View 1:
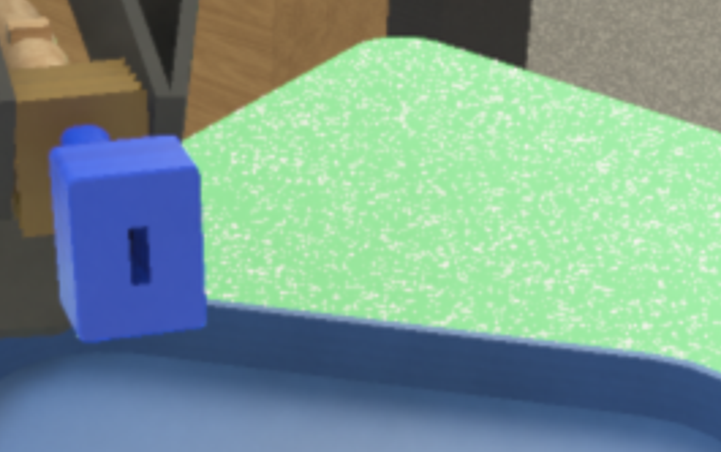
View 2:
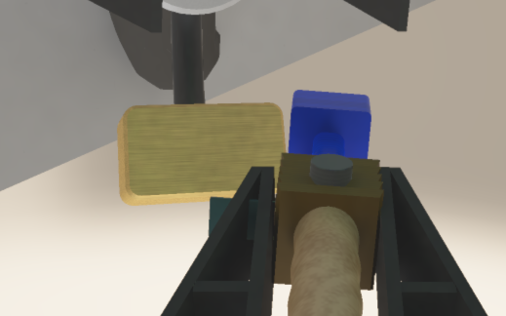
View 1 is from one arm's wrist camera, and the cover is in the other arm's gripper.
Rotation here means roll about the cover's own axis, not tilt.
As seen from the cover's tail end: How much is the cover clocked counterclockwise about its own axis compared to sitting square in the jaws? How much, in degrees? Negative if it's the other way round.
-4
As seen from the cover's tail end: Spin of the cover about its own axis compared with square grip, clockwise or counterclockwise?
Clockwise
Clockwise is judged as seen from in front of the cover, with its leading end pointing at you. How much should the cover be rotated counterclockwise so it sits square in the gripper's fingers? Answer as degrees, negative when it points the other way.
-4
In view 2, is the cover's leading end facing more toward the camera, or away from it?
Away
